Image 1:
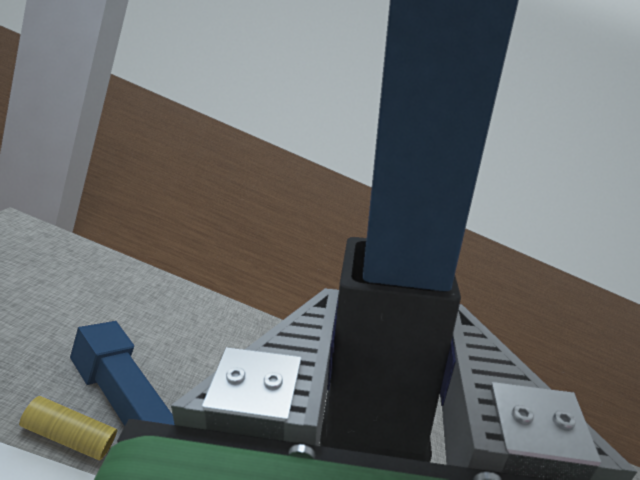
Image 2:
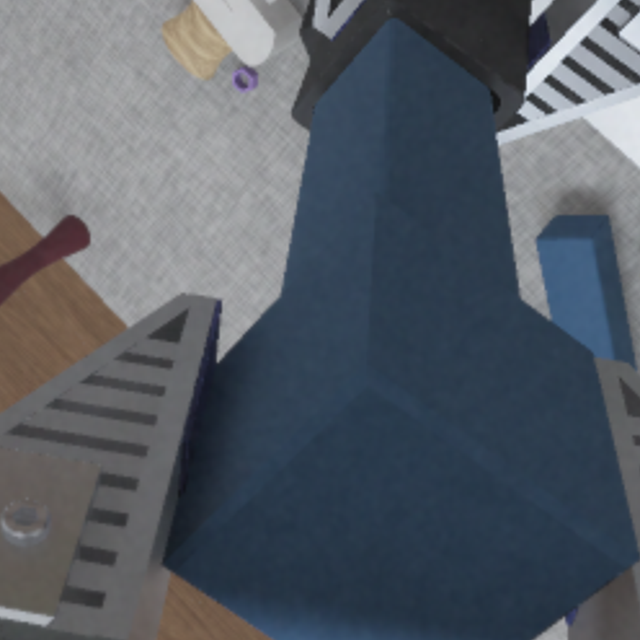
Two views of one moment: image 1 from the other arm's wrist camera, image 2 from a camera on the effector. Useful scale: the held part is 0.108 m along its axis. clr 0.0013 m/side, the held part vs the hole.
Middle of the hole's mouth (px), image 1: x=398, y=264
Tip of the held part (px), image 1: x=406, y=262
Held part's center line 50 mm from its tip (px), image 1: x=439, y=58
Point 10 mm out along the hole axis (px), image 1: x=403, y=229
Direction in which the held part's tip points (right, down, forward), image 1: [-0.03, 0.83, 0.56]
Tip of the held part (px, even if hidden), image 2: x=401, y=99
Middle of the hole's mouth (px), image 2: x=404, y=108
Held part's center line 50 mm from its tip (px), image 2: x=397, y=248
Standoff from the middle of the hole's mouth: 1.7 mm
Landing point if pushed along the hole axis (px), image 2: x=402, y=94
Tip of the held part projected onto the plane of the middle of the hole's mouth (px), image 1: x=405, y=268

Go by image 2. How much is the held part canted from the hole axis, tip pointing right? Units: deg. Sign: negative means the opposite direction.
-5

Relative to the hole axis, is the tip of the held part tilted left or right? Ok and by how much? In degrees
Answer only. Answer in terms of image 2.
Left, 5°

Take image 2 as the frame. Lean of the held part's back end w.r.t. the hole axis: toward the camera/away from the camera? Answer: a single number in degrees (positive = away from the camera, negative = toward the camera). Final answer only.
-7

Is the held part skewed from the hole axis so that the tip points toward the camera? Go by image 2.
No

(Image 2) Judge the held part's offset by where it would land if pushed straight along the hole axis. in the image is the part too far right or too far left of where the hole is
too far left

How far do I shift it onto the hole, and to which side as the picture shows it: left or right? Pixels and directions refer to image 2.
0.8 mm to the right

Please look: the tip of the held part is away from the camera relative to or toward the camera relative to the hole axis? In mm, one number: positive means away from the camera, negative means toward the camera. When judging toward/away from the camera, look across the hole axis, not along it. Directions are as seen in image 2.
-2.4

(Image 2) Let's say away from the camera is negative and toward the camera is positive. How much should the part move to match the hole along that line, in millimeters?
-2.4 mm

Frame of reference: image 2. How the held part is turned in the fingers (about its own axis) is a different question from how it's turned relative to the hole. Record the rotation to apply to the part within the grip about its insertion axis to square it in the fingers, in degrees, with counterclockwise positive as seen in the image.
+31°

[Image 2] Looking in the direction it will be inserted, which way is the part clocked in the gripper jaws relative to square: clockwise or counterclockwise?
Clockwise

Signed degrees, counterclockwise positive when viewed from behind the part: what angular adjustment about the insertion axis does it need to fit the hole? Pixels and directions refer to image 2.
+2

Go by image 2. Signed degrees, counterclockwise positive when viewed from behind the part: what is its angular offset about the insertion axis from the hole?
-2
